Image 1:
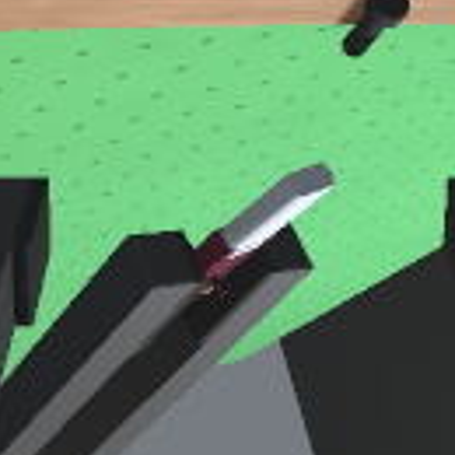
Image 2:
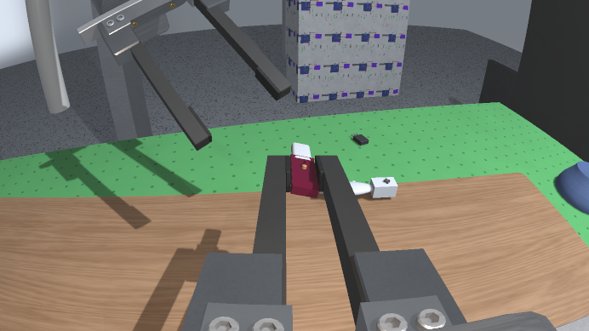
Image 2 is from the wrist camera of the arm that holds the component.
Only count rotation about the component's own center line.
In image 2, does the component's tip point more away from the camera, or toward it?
away
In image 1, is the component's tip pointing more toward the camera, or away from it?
toward
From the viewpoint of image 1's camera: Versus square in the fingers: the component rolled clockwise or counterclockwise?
counterclockwise
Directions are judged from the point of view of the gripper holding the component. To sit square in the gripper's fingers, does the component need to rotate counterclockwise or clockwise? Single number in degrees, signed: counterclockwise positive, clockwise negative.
11.9
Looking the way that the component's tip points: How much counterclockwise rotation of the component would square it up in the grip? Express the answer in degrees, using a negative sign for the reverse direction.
11.9
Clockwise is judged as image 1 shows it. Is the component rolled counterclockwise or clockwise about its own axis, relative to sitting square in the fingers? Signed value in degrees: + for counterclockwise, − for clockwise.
11.9
